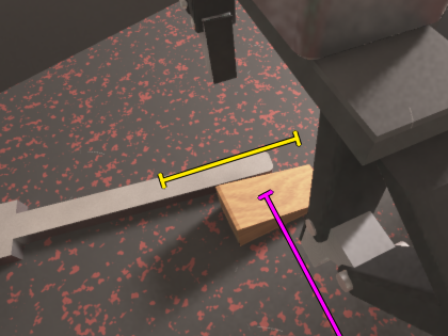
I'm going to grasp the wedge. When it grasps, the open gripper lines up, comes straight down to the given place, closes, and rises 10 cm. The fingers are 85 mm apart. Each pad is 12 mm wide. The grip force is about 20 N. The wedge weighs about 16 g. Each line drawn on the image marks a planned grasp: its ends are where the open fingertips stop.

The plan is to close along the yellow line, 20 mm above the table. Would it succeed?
No.
